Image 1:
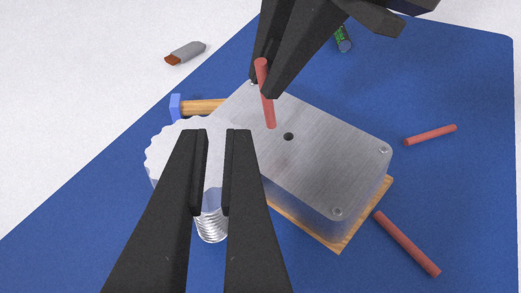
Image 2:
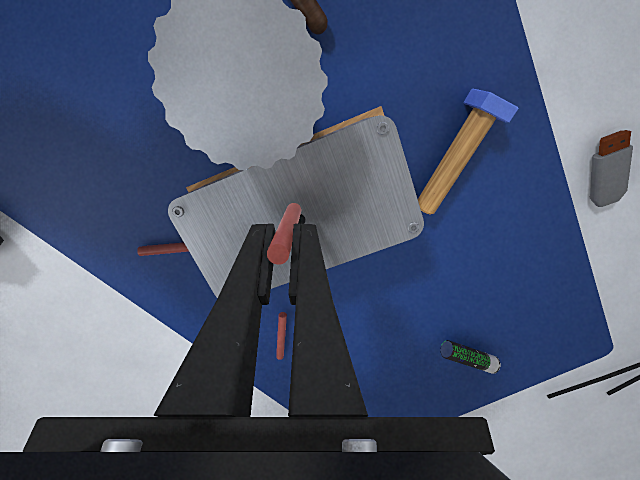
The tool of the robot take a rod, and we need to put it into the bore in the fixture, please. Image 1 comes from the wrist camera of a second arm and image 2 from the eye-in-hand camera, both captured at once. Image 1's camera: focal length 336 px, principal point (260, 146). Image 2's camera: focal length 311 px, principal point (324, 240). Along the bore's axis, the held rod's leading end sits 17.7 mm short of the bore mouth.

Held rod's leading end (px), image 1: (271, 125)
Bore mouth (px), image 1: (288, 136)
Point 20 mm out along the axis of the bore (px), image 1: (285, 114)
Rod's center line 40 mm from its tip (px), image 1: (261, 69)
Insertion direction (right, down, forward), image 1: [0.14, 0.57, 0.81]
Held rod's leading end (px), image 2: (294, 210)
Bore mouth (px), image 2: (298, 220)
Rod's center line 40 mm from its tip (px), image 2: (280, 247)
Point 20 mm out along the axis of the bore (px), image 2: (294, 234)
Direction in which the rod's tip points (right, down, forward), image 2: [0.00, -0.35, 0.94]
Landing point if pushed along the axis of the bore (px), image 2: (297, 199)
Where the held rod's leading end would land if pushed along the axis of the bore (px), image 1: (274, 143)

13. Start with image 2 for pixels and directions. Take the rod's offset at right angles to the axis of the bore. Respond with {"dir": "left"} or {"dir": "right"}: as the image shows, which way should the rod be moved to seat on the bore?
{"dir": "right"}

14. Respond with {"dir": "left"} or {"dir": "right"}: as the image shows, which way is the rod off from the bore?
{"dir": "left"}

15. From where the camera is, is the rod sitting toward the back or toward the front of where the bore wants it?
front

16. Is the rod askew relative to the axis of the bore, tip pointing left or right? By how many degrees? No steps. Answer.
0 degrees
